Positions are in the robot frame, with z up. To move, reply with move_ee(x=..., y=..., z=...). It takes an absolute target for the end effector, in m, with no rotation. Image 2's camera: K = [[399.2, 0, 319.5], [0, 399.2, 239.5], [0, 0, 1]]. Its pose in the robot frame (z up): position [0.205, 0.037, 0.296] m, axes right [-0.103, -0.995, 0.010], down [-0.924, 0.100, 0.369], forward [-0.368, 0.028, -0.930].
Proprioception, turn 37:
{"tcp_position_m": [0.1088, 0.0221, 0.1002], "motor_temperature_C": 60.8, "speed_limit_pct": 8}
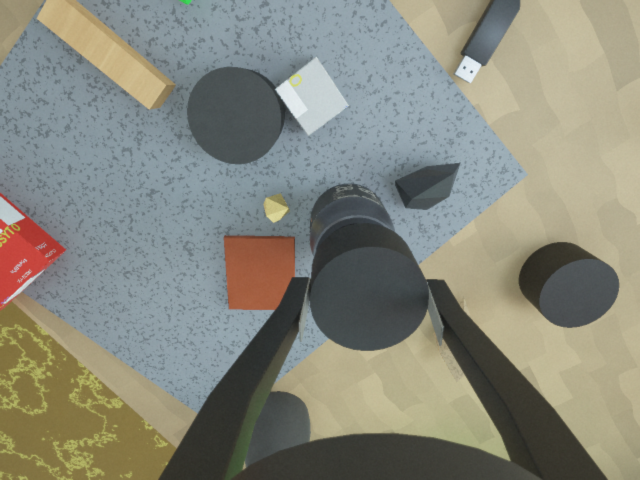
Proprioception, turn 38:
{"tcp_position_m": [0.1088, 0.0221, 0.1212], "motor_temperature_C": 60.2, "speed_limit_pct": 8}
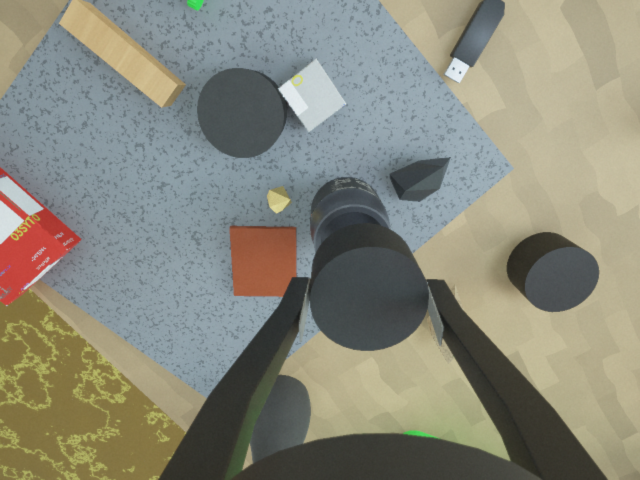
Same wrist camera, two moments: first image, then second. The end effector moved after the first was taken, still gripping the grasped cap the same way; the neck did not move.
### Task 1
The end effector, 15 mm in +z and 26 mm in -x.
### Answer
move_ee(x=0.0828, y=0.0221, z=0.1362)

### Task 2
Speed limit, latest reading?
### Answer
8%
